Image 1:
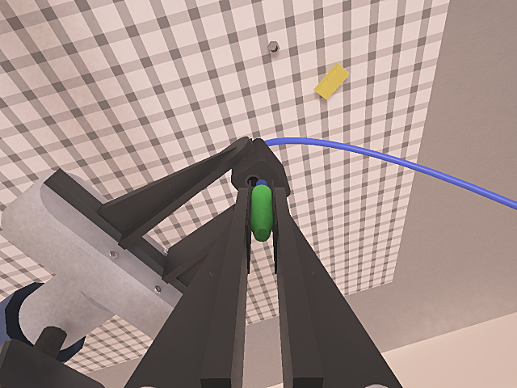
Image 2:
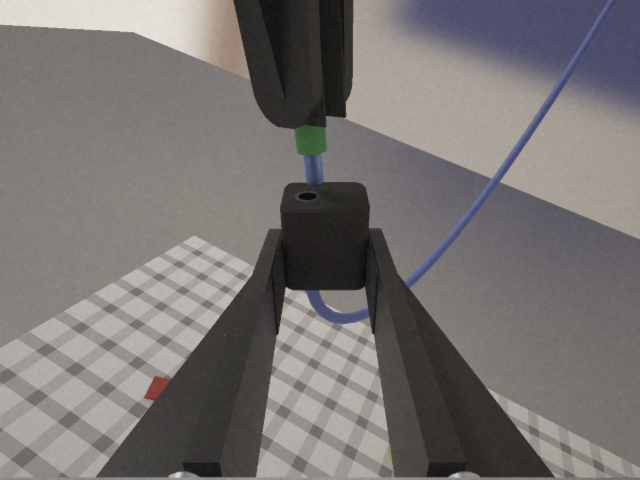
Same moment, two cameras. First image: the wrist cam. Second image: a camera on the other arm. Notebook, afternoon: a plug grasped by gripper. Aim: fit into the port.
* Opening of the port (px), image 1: (252, 181)
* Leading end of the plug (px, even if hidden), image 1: (261, 183)
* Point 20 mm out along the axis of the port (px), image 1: (254, 202)
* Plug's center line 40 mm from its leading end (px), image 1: (261, 227)
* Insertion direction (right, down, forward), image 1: [-0.06, -0.50, 0.87]
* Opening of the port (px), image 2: (307, 196)
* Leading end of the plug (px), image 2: (315, 183)
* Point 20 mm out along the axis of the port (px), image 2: (305, 132)
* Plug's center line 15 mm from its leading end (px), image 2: (310, 137)
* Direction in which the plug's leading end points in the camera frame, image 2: [0.08, 0.85, 0.52]
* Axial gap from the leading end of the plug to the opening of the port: 0.003 m
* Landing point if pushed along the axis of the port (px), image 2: (315, 191)
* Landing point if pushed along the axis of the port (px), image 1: (261, 181)

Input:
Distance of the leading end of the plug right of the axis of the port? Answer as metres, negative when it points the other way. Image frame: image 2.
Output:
+0.003

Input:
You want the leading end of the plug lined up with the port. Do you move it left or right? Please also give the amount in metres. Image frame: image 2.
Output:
Left, 0.003 m

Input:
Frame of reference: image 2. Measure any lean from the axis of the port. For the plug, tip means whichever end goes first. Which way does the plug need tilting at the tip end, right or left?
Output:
Left

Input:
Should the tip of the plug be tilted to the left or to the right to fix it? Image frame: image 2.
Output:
The tip should be tilted to the left.

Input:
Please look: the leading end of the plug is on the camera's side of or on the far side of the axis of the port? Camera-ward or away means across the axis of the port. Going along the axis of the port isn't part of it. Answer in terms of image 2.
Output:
Far side

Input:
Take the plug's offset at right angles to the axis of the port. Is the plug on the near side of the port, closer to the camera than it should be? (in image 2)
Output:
No

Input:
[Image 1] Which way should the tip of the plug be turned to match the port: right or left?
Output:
Left

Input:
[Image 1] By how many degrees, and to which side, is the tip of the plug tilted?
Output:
3.2° to the right
